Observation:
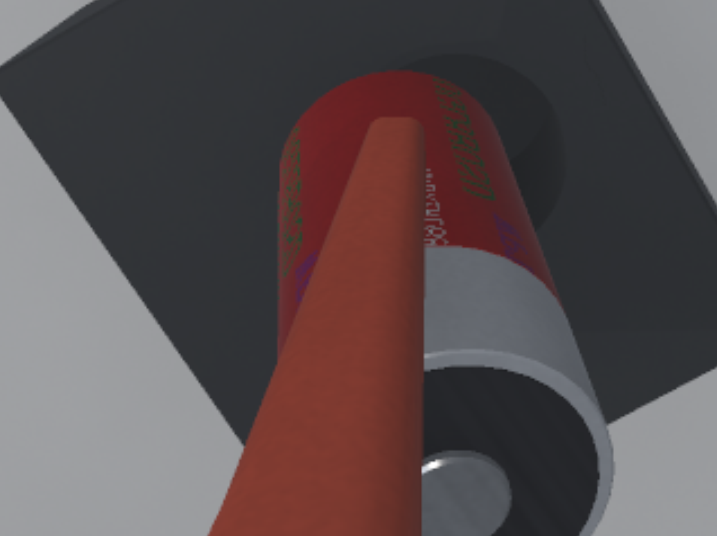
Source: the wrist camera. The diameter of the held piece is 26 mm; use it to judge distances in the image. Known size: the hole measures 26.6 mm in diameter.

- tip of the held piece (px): [392, 171]
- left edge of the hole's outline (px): [345, 149]
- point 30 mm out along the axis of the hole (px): [452, 276]
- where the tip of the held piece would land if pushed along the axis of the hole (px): [395, 159]

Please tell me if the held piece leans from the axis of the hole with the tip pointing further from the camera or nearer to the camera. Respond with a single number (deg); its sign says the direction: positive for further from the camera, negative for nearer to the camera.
-7
